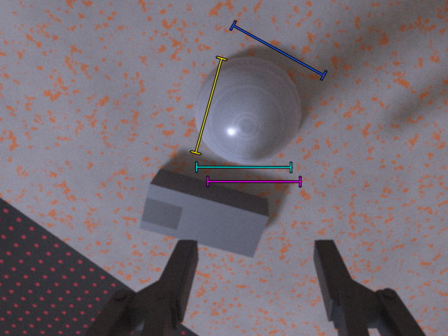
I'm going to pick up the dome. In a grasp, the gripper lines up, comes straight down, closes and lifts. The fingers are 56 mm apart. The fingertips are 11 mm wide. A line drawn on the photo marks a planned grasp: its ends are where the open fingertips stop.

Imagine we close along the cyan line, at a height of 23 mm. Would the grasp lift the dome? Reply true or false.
false
